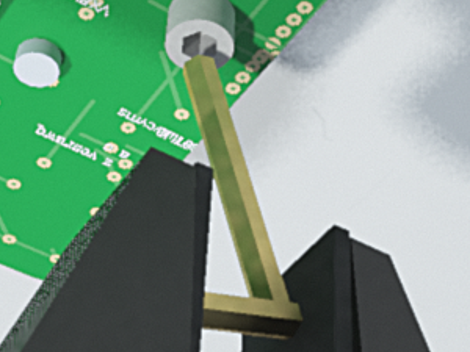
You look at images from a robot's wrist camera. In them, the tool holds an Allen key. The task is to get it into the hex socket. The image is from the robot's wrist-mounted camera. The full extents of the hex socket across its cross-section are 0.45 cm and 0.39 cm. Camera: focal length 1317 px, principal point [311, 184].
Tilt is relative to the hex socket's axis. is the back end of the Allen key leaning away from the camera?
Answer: yes
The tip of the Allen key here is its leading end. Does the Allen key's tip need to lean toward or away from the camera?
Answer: It needs to lean away from the camera.
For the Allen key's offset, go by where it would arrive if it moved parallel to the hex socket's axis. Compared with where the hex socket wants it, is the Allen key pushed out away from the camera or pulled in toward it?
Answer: Pushed out
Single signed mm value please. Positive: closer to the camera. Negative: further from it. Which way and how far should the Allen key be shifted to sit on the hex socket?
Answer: 0.7
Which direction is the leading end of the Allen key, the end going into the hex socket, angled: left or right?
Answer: left
